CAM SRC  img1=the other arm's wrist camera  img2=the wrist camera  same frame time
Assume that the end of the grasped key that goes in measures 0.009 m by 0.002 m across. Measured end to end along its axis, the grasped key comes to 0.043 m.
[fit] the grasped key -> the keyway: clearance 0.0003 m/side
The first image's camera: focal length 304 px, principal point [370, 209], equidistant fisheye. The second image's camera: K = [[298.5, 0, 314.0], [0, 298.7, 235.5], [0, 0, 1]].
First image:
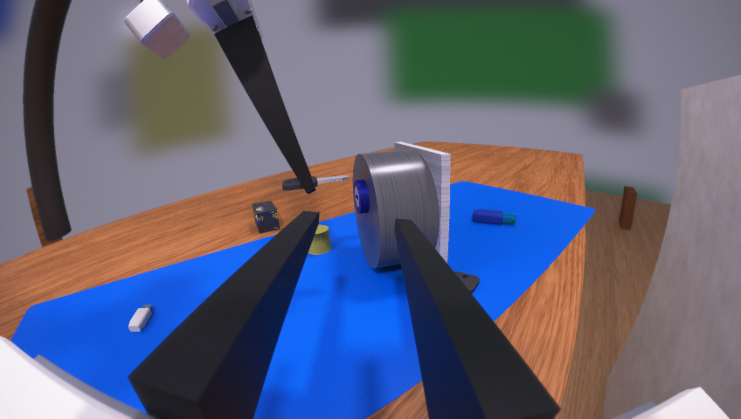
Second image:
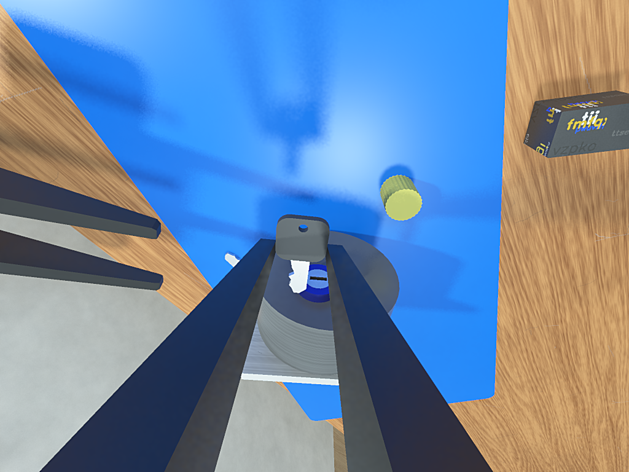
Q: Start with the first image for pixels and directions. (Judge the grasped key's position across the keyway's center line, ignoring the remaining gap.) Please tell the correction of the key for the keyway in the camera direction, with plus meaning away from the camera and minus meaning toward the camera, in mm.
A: +15 mm

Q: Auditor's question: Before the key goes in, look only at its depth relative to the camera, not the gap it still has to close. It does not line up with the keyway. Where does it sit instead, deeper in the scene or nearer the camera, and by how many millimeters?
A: Nearer the camera, 15 mm

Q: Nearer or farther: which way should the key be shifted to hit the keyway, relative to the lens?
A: Farther

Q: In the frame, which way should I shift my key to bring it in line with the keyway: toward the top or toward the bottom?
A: bottom
